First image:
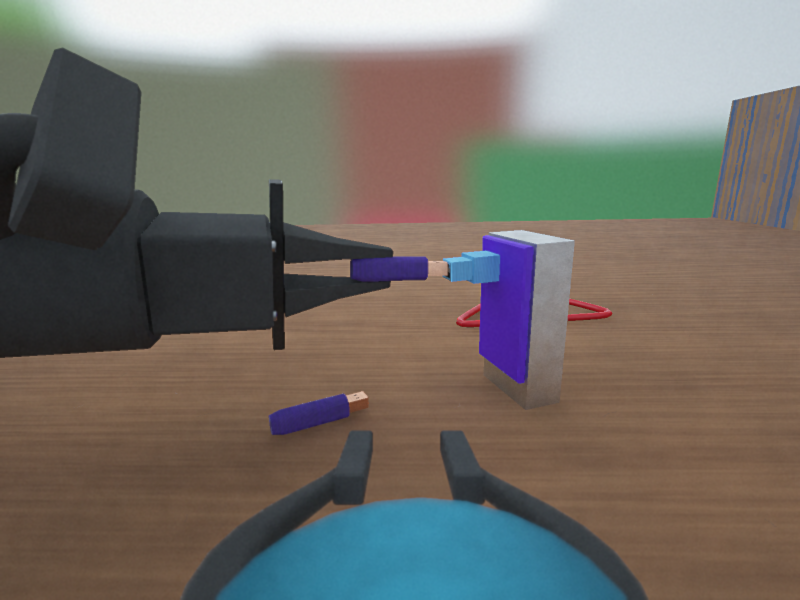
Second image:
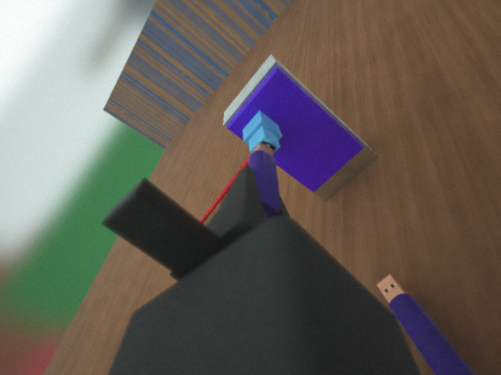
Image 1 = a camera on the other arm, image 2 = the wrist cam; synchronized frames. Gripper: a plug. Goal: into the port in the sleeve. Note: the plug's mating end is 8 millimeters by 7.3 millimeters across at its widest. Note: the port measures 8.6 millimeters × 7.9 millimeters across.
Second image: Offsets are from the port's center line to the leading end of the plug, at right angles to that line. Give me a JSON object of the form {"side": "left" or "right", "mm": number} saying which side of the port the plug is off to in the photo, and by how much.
{"side": "left", "mm": 1.6}
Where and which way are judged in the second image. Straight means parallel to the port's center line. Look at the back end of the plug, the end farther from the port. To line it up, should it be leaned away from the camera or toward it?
Away
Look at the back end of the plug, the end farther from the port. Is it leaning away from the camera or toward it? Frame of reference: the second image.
Toward it
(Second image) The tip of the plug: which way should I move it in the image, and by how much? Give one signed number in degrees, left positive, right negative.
3.6°
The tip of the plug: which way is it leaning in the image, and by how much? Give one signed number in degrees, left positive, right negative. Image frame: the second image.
-3.6°
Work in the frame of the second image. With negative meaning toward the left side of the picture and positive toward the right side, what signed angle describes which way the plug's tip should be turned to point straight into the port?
-3.6°
